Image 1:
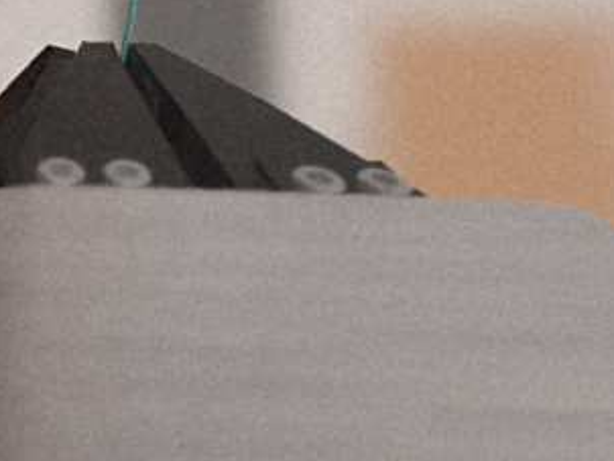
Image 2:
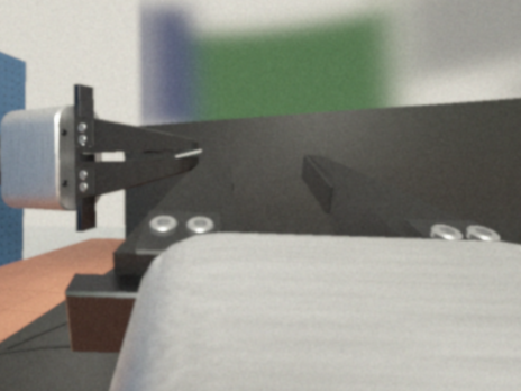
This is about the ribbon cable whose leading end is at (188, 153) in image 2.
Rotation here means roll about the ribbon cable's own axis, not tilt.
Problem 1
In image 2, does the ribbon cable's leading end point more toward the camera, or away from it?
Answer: toward
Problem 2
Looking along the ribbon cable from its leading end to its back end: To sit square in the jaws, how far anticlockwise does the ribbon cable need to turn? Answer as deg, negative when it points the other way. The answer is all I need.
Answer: -12
